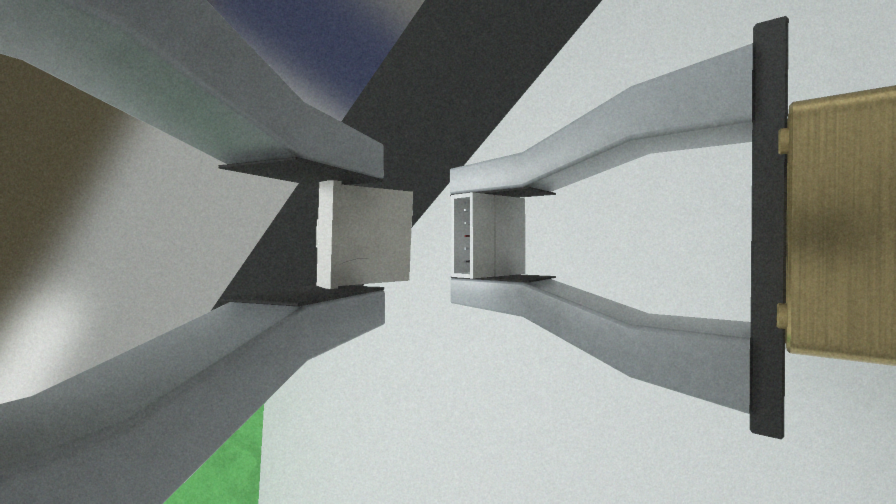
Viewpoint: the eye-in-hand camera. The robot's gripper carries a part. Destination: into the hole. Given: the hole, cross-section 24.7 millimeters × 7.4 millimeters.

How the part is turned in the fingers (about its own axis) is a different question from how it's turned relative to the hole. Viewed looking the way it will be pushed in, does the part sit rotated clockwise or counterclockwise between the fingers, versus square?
clockwise
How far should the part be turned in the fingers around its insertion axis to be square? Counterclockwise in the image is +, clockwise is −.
5°
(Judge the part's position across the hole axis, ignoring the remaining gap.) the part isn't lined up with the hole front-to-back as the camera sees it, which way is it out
forward, toward the camera
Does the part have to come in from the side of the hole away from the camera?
No
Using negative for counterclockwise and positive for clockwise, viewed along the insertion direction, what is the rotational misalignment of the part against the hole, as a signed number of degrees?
+5°
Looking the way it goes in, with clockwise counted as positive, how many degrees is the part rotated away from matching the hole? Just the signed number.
+5
